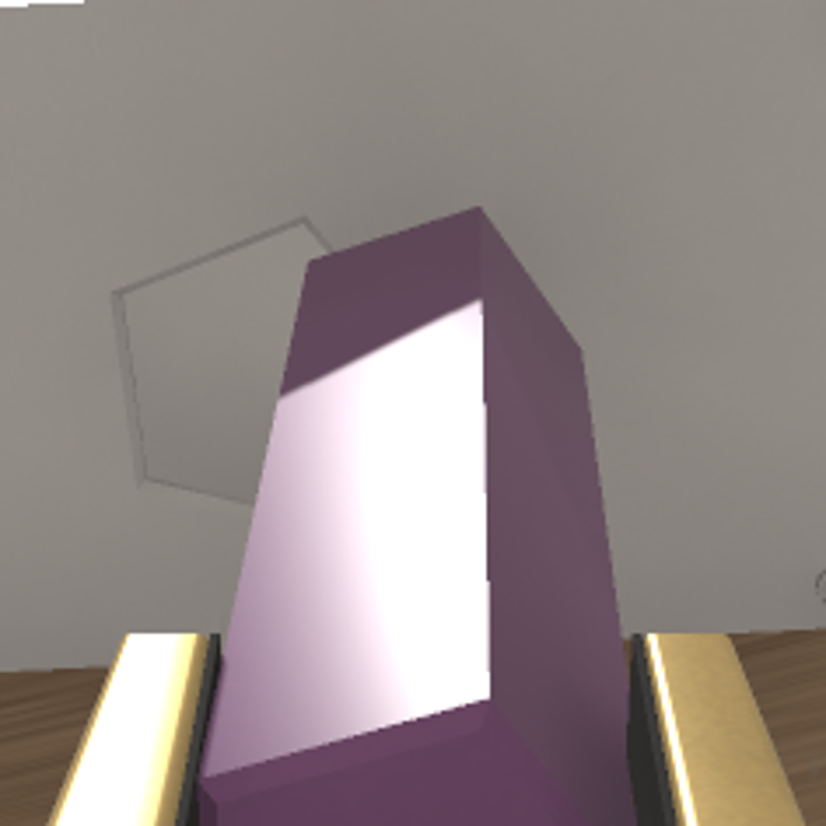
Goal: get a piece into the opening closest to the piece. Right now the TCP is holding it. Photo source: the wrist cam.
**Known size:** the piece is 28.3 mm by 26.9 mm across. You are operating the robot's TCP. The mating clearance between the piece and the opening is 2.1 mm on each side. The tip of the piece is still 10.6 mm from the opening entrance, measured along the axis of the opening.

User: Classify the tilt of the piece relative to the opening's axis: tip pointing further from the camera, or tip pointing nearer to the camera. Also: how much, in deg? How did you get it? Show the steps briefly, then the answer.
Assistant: Tip at (431, 345)
50 mm back along its center line: (423, 545)
If it were straight, that would be at (433, 556)
The difference has a component of 9.3 px nearer to the camera
At about 11.48 px/mm, that's 9.3 / 11.48 = 0.8 mm
Its rear end leans asin(0.8 / 50) = 1° that way, so its tip points further from the camera
Answer: 1 deg further
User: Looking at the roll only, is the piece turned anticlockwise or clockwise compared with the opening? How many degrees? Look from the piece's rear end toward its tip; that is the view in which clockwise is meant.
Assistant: 3 deg clockwise
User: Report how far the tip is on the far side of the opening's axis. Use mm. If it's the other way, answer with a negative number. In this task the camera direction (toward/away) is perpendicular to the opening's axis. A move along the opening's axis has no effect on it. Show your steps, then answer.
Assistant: Tip at (431, 345), opening at (265, 386)
Gap along the axis ≈ 10.6 mm
Pushed straight in, it lands at (431, 310)
Its miss has a component of 91.8 px nearer to the camera
Scale that way ≈ 9.24 px/mm
Offset = 91.8 / 9.24 = 9.9 mm
Answer: -9.9
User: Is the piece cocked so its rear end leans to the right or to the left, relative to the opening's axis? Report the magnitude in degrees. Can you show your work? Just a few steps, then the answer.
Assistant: Tip at (431, 345)
50 mm back along its center line: (423, 545)
If it were straight, that would be at (433, 556)
The difference has a component of 10.9 px to the left
At about 12.47 px/mm, that's 10.9 / 12.47 = 0.9 mm
Its rear end leans asin(0.9 / 50) = 1° that way, so its tip points to the right
Answer: 1 deg left
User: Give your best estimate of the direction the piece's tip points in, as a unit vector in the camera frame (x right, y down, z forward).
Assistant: [0.02, -0.51, 0.86]
